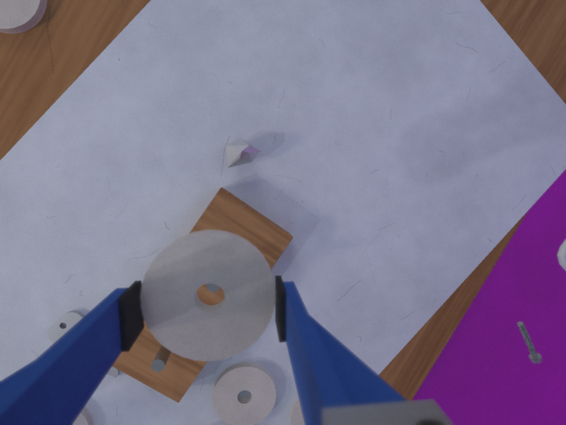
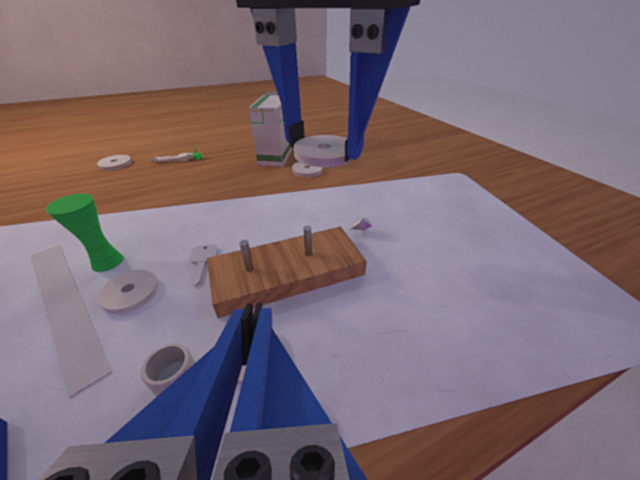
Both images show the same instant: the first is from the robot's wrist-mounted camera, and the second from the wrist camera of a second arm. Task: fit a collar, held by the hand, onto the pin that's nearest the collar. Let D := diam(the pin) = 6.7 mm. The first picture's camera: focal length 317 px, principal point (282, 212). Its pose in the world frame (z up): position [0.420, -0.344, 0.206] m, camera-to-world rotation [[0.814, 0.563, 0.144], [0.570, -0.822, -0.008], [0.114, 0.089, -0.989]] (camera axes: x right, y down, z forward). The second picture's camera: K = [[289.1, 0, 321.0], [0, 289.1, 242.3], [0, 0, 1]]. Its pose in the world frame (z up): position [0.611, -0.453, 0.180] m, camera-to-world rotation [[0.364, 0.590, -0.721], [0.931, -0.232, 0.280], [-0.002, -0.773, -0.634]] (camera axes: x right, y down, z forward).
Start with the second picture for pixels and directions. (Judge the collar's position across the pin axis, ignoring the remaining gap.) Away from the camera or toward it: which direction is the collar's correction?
Toward the camera.

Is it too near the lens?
No

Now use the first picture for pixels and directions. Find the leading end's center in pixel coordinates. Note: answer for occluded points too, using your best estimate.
(211, 291)

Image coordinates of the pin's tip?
(213, 286)

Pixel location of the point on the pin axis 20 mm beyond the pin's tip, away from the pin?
(208, 300)

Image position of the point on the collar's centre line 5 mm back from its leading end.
(210, 297)

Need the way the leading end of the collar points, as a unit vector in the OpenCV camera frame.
[-0.12, -0.10, 0.99]

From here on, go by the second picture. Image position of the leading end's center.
(324, 154)

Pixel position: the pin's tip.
(307, 227)

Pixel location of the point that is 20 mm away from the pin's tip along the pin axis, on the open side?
(306, 206)

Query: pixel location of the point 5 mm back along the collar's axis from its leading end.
(324, 147)

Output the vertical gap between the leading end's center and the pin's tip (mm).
56.0

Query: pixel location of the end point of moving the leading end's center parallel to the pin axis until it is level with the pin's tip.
(324, 220)

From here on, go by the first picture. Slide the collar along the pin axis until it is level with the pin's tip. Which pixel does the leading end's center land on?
(223, 254)

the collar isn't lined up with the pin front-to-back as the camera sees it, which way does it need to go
back, away from the camera

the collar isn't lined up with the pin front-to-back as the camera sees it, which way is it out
forward, toward the camera
